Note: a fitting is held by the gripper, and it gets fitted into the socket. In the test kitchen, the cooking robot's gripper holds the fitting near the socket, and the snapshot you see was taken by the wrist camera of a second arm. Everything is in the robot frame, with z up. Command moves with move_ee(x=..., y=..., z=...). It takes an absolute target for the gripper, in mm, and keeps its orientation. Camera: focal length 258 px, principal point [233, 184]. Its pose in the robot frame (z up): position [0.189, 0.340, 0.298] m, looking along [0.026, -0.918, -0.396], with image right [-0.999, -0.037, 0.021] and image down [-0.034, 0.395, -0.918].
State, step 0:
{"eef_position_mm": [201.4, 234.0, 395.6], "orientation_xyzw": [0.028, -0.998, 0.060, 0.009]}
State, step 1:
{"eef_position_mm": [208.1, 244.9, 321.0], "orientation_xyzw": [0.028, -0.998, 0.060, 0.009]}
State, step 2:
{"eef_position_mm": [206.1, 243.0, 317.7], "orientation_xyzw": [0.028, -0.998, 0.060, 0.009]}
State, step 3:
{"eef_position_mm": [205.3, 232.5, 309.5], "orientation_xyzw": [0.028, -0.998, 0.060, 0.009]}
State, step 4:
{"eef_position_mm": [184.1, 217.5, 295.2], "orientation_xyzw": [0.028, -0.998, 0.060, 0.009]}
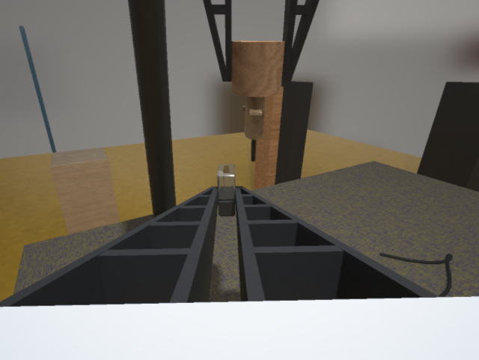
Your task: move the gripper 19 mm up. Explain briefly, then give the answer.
Now at [184.1, 217.5, 295.2]
Move by [0.0, 0.0, 19.0]
x: 184.1 + 0.0 = 184.1
y: 217.5 + 0.0 = 217.5
z: 295.2 + 19.0 = 314.2
Final answer: move_ee(x=184.1, y=217.5, z=314.2)

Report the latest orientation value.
[0.028, -0.998, 0.060, 0.009]

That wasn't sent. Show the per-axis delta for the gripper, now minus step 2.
[-22.0, -25.5, -22.5]
